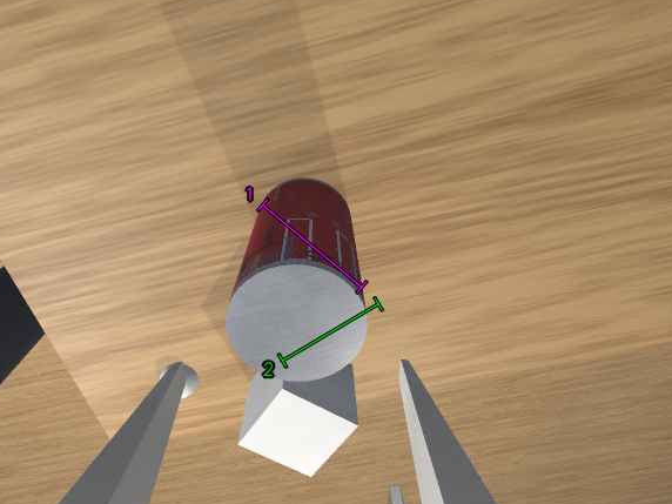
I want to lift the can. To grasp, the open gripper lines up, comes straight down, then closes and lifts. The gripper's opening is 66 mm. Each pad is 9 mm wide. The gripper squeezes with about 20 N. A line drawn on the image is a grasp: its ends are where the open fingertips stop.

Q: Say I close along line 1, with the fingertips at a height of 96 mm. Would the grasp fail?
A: Yes.
